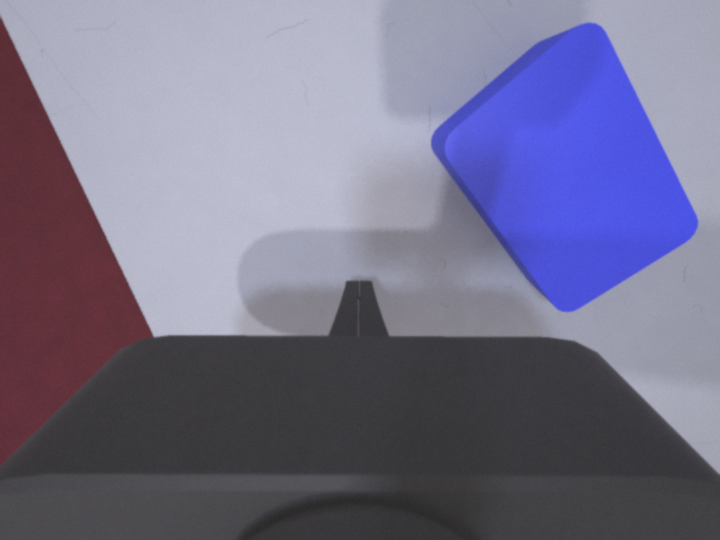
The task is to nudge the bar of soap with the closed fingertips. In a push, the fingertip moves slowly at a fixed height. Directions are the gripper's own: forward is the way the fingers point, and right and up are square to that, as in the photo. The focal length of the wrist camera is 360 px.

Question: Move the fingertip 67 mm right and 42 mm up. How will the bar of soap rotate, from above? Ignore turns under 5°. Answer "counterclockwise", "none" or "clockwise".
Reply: none

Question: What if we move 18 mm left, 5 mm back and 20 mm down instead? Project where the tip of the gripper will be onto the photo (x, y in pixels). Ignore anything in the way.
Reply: (315, 345)
